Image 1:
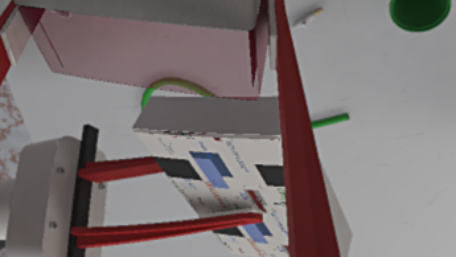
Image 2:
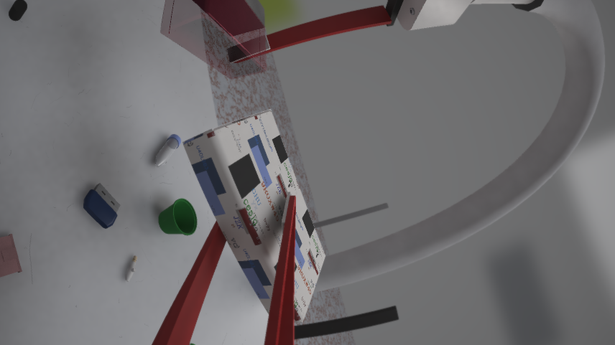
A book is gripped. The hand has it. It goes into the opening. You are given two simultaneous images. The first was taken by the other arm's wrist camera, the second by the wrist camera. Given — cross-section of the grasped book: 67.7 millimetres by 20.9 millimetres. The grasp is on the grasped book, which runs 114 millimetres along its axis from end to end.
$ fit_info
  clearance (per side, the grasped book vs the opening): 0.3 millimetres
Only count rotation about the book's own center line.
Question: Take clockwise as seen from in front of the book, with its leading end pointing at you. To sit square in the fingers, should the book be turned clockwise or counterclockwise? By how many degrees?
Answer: counterclockwise, 13°
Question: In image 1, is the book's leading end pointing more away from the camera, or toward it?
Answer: toward
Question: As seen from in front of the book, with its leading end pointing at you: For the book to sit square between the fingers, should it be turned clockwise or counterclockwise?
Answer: counterclockwise
